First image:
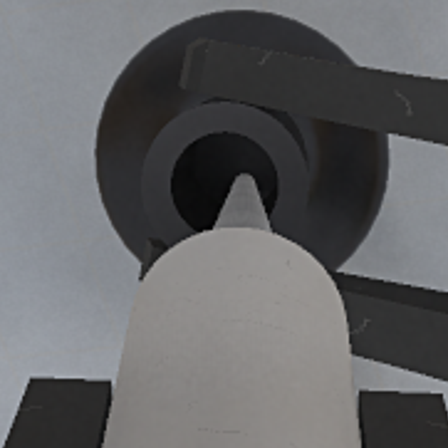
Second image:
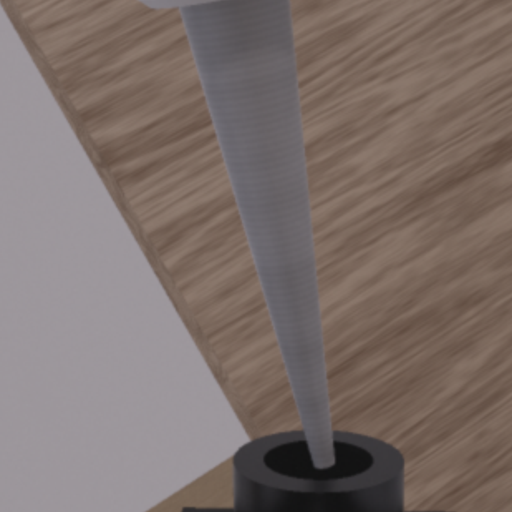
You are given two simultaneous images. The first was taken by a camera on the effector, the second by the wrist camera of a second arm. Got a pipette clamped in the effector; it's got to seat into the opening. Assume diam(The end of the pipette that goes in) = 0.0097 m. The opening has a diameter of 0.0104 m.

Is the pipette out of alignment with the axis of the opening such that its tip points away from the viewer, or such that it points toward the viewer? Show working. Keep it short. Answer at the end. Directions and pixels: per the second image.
If it were straight, the pipette would be seen about 69° from end-on
It's seen about 66° from end-on
Its back end leans 69 - 66 = 3° toward the viewer, so its tip points away from the viewer
=> away
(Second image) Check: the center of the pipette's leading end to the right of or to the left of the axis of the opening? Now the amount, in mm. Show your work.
Tip at (324, 463), opening at (318, 459)
Gap along the axis ≈ 0.3 mm
Pushed straight in, it lands at (324, 466)
Its miss has a component of 6.2 px to the right
Scale that way ≈ 10.67 px/mm
Offset = 6.2 / 10.67 = 0.6 mm
=> 0.6 mm right
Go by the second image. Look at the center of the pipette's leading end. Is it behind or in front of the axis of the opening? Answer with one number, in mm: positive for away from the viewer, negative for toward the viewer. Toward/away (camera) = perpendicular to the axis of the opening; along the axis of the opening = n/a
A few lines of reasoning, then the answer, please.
Tip at (324, 463), opening at (318, 459)
Gap along the axis ≈ 0.3 mm
Pushed straight in, it lands at (324, 466)
Its miss has a component of 7.3 px toward the viewer
Scale that way ≈ 3.92 px/mm
Offset = 7.3 / 3.92 = 1.9 mm
=> -1.9
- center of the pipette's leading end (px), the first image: (244, 184)
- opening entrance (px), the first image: (224, 185)
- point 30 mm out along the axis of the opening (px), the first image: (211, 208)
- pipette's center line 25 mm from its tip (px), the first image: (241, 256)
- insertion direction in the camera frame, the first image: [0.10, 0.03, 0.99]
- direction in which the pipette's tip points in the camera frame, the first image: [0.09, -0.16, 0.98]
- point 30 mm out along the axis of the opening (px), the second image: (318, 144)
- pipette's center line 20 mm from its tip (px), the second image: (284, 260)
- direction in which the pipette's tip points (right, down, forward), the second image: [0.19, 0.95, 0.24]
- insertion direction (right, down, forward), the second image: [0.01, 0.98, 0.20]
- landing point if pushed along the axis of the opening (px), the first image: (244, 183)
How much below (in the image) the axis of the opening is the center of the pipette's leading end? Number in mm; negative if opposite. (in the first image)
-0.2
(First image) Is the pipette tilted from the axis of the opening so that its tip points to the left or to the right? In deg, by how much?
1° left
